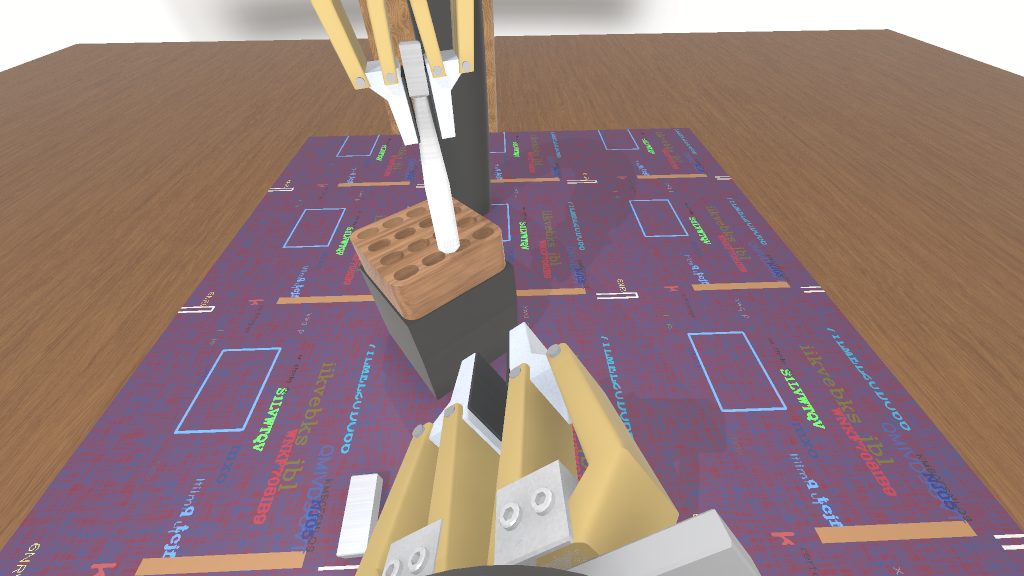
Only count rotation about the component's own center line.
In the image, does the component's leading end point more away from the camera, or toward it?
away

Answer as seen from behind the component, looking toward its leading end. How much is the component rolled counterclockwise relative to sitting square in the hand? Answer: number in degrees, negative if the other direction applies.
0

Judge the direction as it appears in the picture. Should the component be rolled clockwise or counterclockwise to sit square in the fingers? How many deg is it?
0°
